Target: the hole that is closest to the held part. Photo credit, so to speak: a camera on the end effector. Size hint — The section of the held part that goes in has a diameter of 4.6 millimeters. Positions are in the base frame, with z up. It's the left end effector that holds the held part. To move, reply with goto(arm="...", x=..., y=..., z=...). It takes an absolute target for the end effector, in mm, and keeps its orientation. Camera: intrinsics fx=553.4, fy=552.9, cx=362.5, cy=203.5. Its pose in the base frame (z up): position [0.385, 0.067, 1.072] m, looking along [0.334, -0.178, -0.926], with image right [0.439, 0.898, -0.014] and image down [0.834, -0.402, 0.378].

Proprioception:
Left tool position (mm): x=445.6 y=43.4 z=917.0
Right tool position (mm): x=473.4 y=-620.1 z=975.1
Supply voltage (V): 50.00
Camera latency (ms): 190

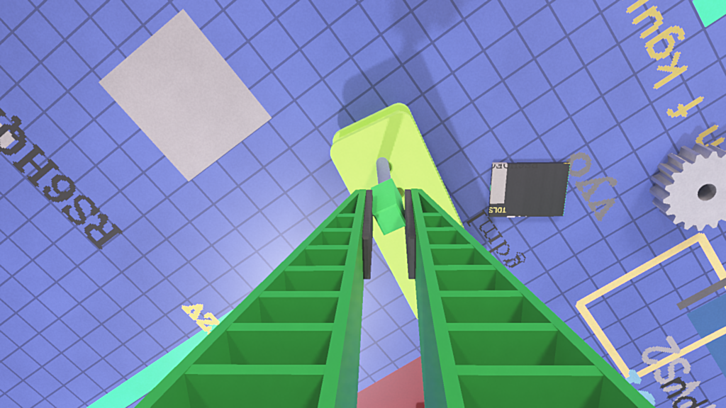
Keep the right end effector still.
goto(arm="right", x=473.4, y=-620.1, z=975.1)
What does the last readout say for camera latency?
190 ms
